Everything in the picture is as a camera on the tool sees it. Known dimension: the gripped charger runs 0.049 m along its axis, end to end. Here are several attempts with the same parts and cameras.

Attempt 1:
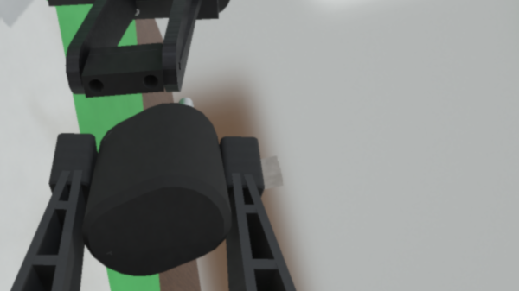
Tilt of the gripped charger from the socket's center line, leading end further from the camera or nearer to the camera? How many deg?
1 degree further
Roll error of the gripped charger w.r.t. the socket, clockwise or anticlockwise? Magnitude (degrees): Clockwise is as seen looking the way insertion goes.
25 degrees anticlockwise

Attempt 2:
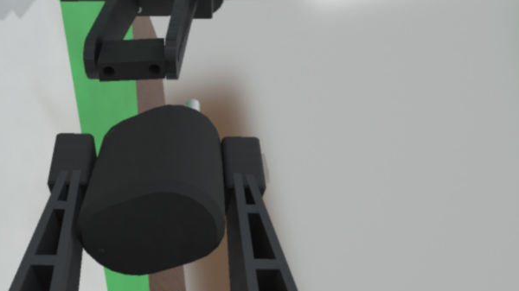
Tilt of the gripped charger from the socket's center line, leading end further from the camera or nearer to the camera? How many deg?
0 degrees
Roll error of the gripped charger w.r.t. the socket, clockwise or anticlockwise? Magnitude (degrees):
24 degrees anticlockwise
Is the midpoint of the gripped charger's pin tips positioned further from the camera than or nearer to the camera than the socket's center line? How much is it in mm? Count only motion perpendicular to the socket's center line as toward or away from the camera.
12.2 mm nearer

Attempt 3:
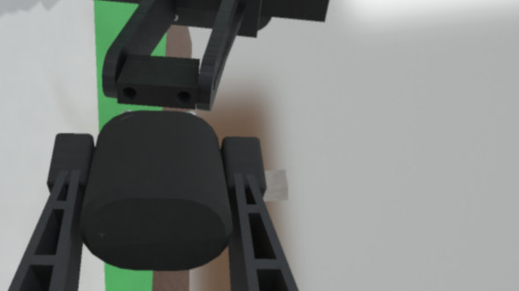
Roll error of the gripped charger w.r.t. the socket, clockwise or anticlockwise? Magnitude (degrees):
0 degrees
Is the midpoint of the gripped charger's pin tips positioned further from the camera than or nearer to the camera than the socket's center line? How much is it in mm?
4.5 mm nearer

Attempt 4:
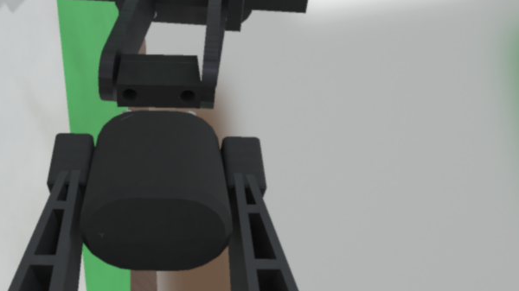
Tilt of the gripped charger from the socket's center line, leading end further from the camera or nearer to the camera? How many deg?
0 degrees
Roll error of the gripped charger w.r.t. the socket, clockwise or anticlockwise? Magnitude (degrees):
0 degrees
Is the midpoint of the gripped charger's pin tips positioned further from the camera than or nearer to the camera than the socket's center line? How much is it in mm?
0.0 mm

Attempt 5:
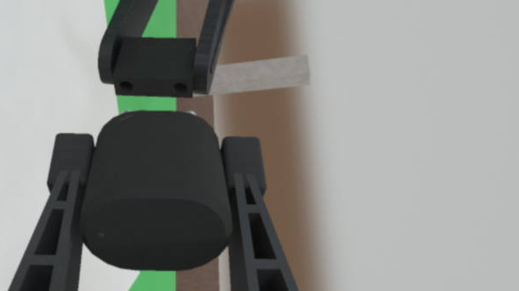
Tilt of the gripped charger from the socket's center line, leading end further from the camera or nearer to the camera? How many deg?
15 degrees further
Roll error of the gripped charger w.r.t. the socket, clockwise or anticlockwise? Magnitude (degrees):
3 degrees clockwise
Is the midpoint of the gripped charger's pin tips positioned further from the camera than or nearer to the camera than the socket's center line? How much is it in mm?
7.7 mm nearer

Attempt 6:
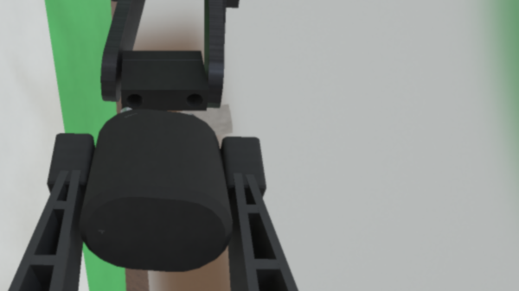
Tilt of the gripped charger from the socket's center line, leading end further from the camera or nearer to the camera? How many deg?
7 degrees further
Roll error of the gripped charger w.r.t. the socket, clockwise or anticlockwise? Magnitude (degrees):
5 degrees clockwise
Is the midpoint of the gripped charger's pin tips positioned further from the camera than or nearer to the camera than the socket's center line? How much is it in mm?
0.2 mm further

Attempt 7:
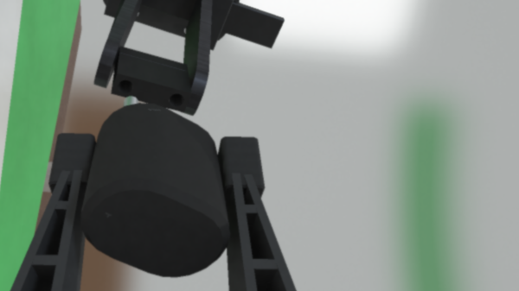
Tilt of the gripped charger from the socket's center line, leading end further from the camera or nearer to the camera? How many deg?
0 degrees
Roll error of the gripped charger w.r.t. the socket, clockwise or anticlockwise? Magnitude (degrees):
14 degrees clockwise
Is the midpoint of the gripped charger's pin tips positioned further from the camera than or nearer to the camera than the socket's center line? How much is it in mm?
5.8 mm nearer

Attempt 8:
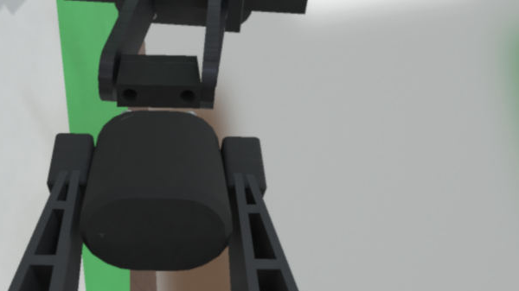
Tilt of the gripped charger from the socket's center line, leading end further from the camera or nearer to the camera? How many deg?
0 degrees
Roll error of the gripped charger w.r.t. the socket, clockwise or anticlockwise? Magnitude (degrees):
0 degrees
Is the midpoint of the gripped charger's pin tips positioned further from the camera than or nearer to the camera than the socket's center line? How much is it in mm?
0.0 mm
